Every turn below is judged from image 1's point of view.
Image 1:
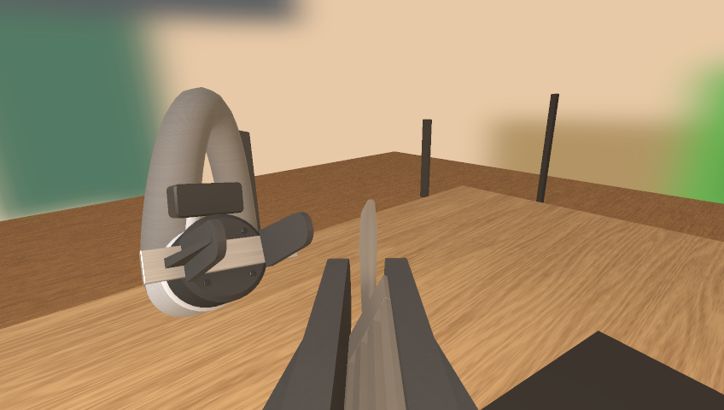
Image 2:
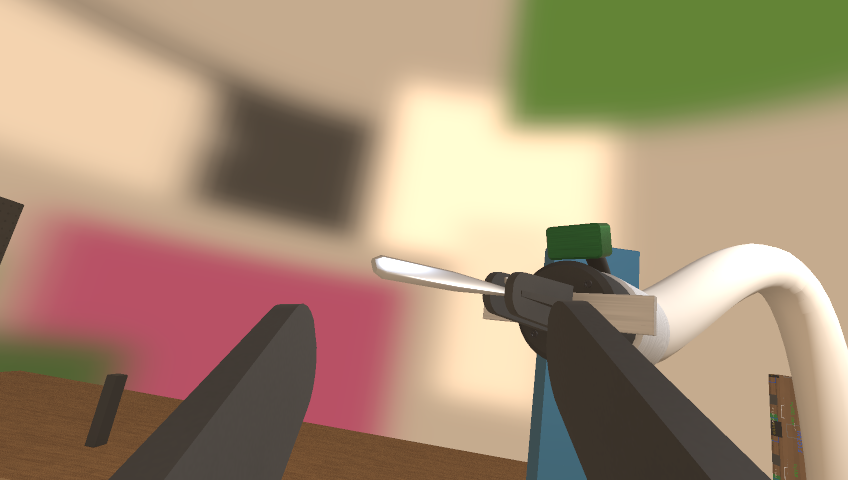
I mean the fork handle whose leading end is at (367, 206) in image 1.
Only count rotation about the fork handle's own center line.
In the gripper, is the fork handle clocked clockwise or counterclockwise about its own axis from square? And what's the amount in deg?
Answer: clockwise, 28°
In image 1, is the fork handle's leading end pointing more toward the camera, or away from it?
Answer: away
